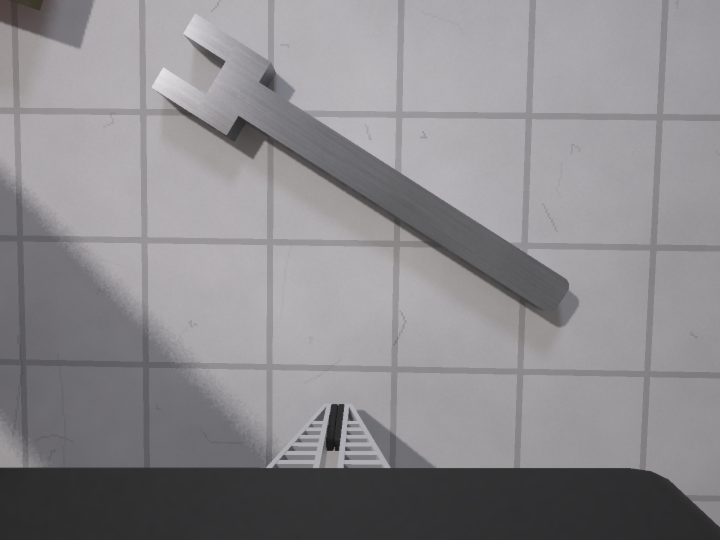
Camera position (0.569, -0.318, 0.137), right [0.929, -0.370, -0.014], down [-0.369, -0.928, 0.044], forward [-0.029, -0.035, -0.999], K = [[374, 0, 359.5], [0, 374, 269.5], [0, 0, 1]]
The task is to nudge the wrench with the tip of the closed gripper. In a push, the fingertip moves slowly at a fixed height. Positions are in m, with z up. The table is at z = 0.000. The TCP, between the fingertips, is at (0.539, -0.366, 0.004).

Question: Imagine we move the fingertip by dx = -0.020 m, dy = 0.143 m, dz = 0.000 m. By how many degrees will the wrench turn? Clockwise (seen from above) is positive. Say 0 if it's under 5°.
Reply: 0

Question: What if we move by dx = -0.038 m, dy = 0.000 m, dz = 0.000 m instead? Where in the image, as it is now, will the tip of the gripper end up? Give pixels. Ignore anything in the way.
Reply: (241, 446)
